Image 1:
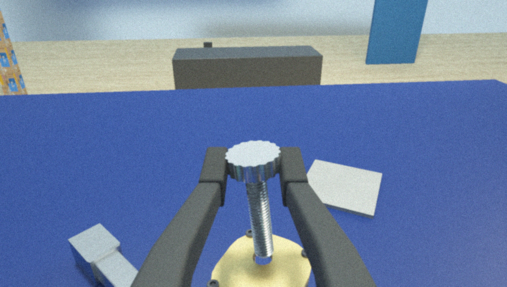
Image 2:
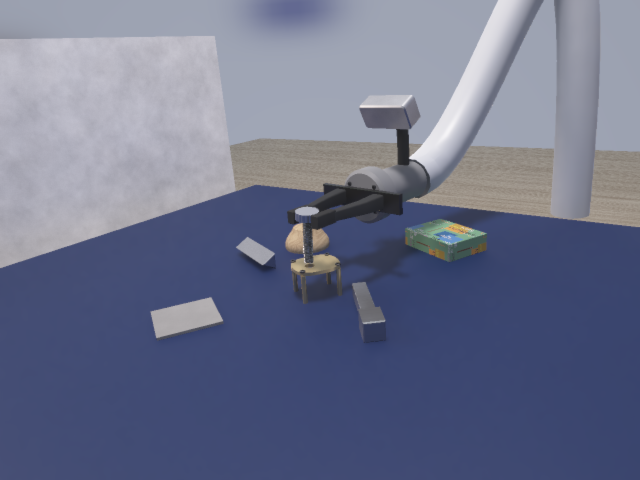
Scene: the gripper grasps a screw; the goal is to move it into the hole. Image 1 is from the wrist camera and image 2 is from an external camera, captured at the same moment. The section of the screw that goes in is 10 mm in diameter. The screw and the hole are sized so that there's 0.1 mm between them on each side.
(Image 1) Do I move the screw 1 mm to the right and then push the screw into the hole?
Not yet. That move goes the wrong way. Tilt the screw's back end 6° to the right, pivoting on its lower end. Move the screw 1 mm to the left. Then push it straight in.
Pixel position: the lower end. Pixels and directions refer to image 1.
[264, 251]
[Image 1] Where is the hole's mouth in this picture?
[262, 257]
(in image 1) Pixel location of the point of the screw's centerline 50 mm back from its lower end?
[254, 164]
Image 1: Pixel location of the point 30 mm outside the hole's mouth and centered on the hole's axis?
[263, 209]
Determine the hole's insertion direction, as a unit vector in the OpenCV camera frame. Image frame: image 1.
[0.00, 0.89, 0.46]
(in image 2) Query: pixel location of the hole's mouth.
[309, 265]
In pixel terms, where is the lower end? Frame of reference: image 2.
[308, 262]
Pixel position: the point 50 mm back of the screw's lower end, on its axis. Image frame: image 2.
[307, 216]
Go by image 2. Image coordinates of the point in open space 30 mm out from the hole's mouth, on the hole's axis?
[307, 238]
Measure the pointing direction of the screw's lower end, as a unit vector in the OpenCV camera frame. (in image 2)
[0.02, 0.91, 0.41]
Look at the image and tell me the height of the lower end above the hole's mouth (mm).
4 mm
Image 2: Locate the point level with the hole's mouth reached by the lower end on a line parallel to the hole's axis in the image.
[309, 265]
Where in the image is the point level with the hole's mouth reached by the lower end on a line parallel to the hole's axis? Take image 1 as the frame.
[264, 257]
